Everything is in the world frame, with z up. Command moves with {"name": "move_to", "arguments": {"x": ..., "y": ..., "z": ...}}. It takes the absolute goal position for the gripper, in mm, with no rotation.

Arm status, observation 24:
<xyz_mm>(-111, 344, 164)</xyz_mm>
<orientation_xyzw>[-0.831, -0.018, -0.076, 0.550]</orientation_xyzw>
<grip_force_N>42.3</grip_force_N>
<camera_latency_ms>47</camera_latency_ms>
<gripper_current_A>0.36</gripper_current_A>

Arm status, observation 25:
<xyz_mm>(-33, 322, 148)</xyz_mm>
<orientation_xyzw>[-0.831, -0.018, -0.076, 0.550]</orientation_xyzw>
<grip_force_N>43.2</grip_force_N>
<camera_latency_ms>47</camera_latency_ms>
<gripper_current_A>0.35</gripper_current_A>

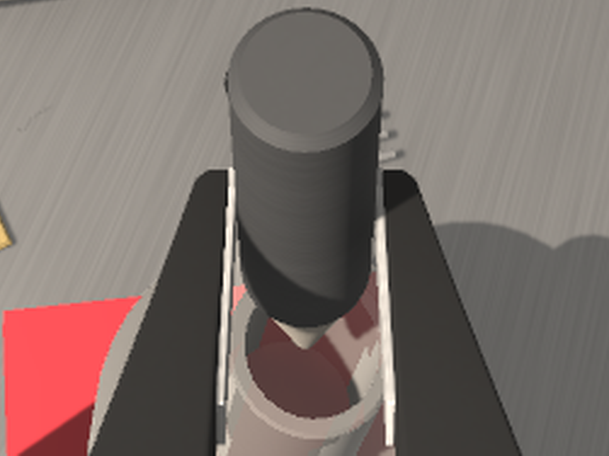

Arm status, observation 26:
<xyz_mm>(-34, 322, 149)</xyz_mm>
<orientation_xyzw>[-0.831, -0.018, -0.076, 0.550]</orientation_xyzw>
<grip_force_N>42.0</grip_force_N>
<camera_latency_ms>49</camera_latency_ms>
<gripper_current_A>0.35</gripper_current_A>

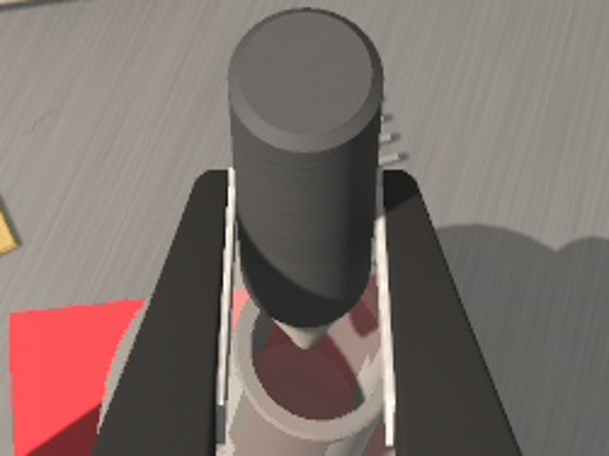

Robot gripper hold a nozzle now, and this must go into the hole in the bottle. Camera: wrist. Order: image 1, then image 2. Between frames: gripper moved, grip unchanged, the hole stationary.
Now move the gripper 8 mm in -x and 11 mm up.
{"name": "move_to", "arguments": {"x": -42, "y": 322, "z": 160}}
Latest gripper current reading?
0.35 A
